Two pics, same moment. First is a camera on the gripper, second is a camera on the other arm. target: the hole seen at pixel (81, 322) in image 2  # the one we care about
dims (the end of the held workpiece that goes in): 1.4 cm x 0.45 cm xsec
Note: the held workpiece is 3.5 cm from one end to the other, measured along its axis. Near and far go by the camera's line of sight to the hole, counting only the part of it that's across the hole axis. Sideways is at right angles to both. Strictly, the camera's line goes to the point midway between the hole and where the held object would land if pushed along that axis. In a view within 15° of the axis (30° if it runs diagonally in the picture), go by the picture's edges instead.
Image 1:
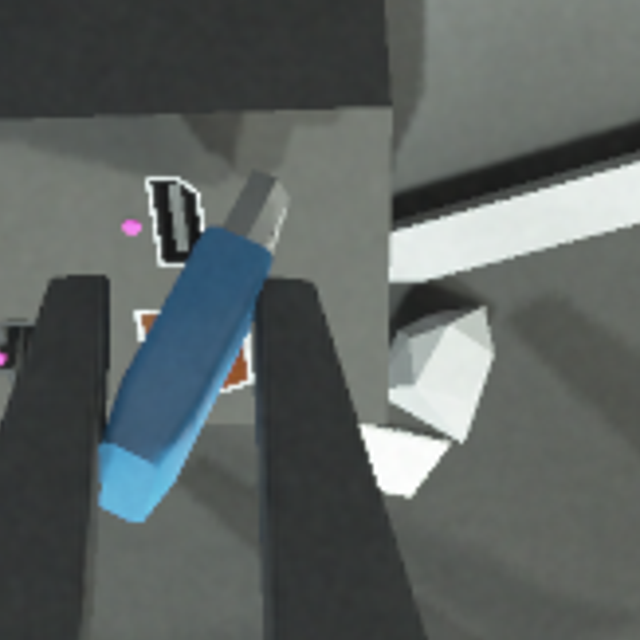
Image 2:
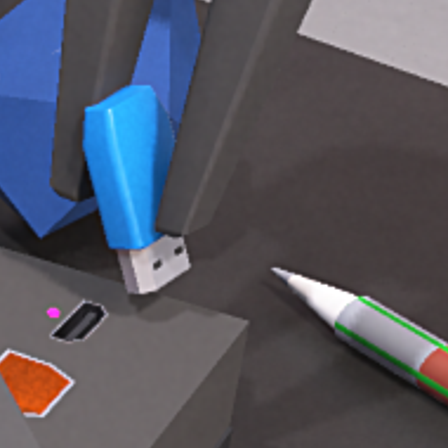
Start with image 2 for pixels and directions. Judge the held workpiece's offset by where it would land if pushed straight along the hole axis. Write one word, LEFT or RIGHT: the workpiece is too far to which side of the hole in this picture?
RIGHT
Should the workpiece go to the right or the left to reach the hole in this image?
The left
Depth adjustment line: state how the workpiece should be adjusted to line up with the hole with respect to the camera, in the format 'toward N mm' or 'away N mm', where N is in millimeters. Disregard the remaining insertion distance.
toward 6.0 mm
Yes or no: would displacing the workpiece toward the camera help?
Yes
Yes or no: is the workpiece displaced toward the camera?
No
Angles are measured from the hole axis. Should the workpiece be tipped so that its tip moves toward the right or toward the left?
Its tip should move toward the left.
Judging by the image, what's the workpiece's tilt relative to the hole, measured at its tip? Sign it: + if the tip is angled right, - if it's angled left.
20°
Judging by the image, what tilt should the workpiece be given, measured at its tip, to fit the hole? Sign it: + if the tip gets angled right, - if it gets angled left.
-20°
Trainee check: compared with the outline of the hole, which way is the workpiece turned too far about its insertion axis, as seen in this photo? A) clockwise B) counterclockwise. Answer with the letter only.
A
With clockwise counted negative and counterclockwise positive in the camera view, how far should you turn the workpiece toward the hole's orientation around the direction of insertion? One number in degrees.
+15°
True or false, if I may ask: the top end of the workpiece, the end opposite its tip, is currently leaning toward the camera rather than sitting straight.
False
